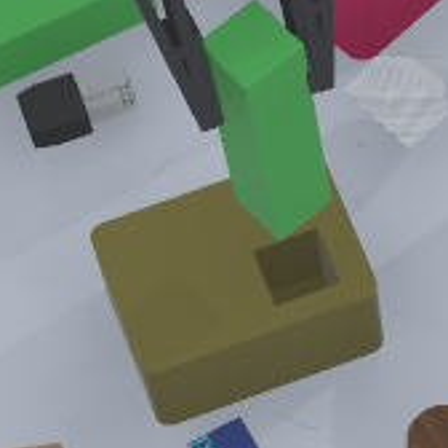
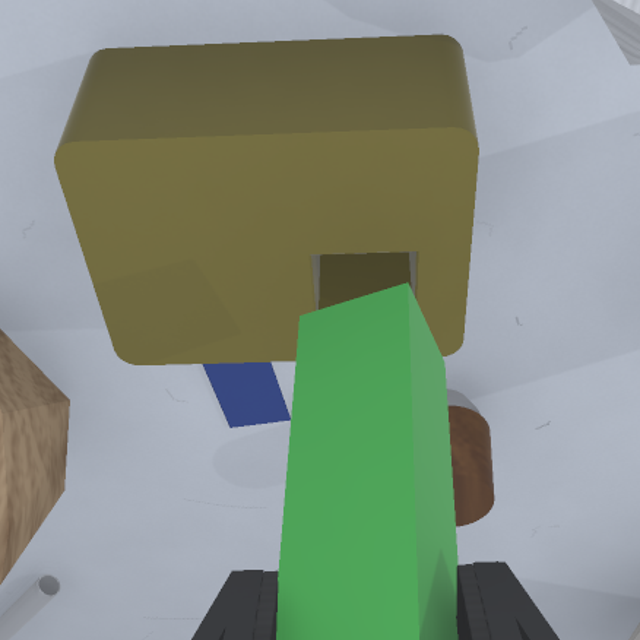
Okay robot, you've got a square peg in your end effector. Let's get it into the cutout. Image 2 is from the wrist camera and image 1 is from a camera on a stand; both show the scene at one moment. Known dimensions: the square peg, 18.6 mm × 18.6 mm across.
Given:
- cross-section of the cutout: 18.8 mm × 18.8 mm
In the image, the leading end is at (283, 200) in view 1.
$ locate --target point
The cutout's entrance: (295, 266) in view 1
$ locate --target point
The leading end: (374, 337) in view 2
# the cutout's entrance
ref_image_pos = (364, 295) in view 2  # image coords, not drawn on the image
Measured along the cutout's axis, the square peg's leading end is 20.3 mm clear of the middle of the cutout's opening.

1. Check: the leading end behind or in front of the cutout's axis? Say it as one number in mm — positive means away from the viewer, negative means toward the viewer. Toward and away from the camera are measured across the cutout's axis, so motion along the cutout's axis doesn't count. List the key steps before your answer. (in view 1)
View 1: leading end at (283, 200), cutout at (295, 266)
View 2: leading end at (374, 337), cutout at (364, 295)
Let g be the gap along the axis, d the offset away from view 1's camera, and s the offset to the right in view 1
s ≈ -0.1 mm
In view 1 it looks 17.6 mm out along the axis: 0.52 g + 0.85 d = 17.6
In view 2 it looks 7.0 mm out along the axis: 0.65 g - 0.75 d + 0.14 s = 7.0
Solving: g = 20.3 mm, d = 8.3 mm
Answer: 8.3
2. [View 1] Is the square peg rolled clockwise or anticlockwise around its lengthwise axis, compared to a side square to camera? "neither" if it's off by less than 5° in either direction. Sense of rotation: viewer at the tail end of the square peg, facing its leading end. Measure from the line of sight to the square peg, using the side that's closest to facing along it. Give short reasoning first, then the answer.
Across its leading end, its midline runs from (259, 220) to (308, 180)
Square to the camera, that would run from (252, 207) to (315, 193)
So it's rolled about 30° anticlockwise
Answer: anticlockwise
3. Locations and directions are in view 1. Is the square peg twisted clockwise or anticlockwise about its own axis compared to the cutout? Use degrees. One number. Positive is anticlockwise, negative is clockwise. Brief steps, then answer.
Across its leading end, its midline runs from (259, 220) to (308, 180)
Matched to the cutout, that would run from (253, 211) to (314, 189)
So it's rolled about 20° anticlockwise
Answer: 20
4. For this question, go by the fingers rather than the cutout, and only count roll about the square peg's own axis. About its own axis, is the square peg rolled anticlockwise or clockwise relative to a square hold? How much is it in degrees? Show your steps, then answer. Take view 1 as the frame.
Across its leading end, its midline runs from (259, 220) to (308, 180)
Square in the fingers, that would run from (253, 211) to (314, 189)
So it's rolled about 20° anticlockwise
Answer: anticlockwise, 20°
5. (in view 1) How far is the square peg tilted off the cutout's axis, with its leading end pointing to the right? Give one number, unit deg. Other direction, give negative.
1
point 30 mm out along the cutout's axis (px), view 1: (285, 206)
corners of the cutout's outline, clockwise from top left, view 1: (252, 249), (316, 227), (339, 282), (275, 305)
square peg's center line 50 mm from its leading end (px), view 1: (260, 91)
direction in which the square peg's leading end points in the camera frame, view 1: [0.06, 0.33, 0.94]
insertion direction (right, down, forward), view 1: [0.04, 0.34, 0.94]
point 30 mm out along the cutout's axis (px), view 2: (366, 413)
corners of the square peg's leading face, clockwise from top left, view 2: (303, 315), (406, 283), (441, 359), (345, 385)
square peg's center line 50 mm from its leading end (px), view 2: (372, 599)
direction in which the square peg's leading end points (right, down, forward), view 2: [0.03, -0.77, 0.64]
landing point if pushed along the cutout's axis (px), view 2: (372, 260)
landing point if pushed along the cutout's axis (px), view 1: (290, 240)
